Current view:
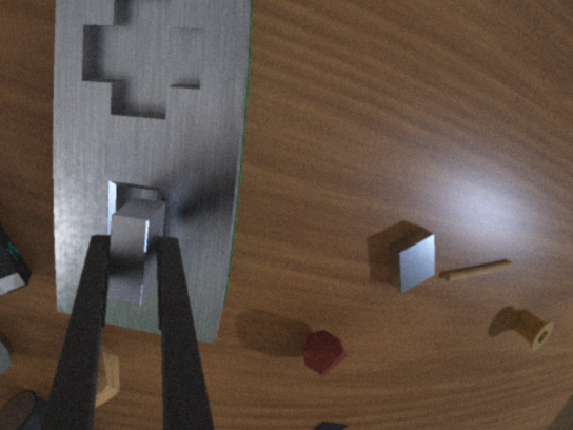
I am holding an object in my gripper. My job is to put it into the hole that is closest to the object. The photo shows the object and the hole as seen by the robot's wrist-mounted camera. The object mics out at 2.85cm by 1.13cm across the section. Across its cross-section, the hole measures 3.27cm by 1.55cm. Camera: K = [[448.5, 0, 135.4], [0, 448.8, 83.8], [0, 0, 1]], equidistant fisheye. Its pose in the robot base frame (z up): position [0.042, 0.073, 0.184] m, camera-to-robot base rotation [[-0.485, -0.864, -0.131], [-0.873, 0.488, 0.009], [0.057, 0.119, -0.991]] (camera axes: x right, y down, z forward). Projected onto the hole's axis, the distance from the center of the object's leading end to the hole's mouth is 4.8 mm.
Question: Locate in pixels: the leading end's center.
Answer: (147, 238)

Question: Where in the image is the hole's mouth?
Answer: (133, 231)

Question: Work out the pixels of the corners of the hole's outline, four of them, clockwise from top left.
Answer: (114, 186), (155, 192), (151, 272), (112, 265)

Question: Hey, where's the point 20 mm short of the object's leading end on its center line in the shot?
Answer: (130, 257)

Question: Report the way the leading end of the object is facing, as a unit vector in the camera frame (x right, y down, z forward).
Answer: [0.28, 0.02, 0.96]

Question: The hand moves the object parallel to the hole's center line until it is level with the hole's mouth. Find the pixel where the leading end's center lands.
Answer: (150, 232)

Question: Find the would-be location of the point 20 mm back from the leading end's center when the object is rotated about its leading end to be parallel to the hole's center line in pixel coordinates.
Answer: (129, 264)

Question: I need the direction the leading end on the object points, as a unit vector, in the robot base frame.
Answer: [-0.28, -0.23, -0.93]

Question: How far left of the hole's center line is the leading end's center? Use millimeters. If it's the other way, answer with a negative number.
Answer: -6.6

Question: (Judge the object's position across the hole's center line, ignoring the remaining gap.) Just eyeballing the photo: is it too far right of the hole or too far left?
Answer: It's too far right.

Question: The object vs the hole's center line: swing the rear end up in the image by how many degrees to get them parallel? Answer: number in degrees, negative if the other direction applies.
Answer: -7

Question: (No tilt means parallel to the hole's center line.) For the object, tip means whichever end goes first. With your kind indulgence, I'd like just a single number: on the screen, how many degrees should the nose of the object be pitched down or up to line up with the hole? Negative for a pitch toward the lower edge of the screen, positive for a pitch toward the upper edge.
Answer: +7°

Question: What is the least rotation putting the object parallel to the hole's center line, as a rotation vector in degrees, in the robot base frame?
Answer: [-4, -5, 2]

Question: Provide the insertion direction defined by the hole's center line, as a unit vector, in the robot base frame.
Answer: [-0.18, -0.30, -0.94]

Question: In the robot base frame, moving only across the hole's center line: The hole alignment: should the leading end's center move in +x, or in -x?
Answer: +x
